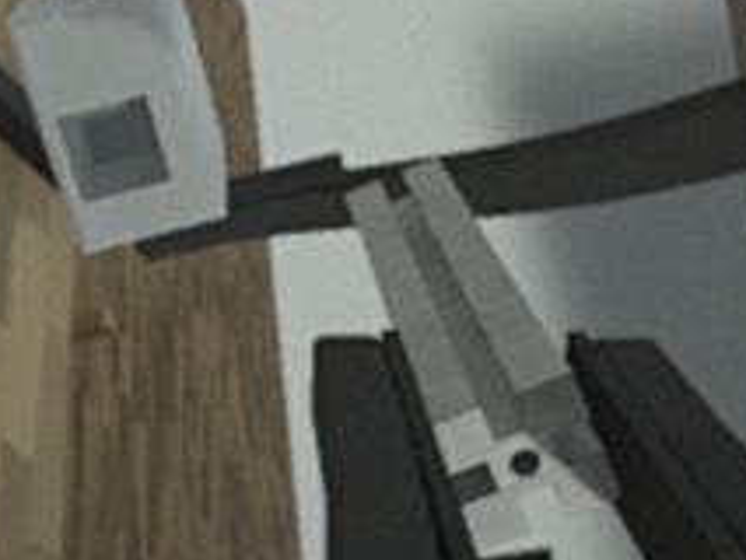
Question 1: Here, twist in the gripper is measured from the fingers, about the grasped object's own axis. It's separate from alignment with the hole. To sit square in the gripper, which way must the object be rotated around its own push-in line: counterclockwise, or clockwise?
It must be rotated clockwise, by 25 degrees.

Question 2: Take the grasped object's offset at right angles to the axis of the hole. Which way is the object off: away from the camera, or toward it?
away

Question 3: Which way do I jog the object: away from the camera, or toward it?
toward

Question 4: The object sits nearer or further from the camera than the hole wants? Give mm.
Further, 6.4 mm.

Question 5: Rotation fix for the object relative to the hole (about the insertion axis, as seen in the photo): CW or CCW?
CW

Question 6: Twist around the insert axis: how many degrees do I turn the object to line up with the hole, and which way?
9°, clockwise

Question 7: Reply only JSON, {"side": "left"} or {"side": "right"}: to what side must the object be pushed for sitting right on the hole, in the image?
{"side": "left"}
